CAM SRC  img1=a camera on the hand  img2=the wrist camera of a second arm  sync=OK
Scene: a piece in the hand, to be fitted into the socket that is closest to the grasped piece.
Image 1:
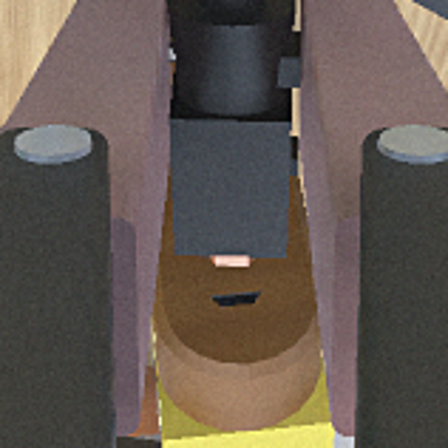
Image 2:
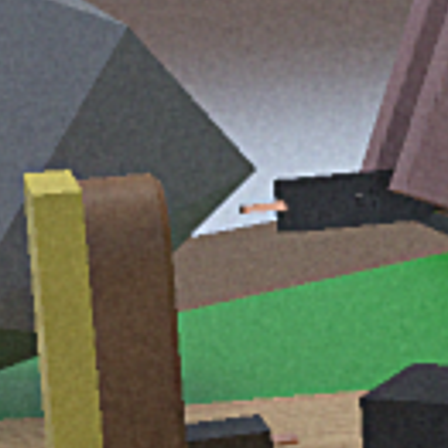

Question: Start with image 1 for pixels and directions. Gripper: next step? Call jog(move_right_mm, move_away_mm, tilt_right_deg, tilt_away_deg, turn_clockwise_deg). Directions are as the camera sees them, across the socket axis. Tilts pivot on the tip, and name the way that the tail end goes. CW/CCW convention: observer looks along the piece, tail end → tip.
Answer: jog(0.5, 3.3, 0, 0, -9)

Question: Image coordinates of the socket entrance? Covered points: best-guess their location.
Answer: (236, 299)

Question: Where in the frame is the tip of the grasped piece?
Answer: (232, 262)

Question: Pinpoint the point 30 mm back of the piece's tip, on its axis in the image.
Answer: (231, 40)

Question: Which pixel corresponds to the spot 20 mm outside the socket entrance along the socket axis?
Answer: (236, 172)

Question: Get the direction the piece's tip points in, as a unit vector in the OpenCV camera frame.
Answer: [0.00, 0.77, 0.63]

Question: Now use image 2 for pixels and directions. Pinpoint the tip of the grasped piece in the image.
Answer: (242, 209)

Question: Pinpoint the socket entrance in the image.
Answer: (164, 243)

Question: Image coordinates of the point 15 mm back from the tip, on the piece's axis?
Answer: (355, 198)

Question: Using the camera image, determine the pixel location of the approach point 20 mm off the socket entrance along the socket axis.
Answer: (317, 228)

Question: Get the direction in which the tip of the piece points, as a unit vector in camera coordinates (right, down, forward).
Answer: [-0.97, 0.09, -0.22]

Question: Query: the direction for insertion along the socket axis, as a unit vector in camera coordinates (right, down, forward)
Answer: [-0.97, 0.09, -0.22]

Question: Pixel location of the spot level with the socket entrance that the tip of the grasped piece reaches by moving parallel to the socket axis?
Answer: (161, 217)

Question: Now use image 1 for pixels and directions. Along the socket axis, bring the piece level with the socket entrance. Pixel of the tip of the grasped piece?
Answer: (232, 325)
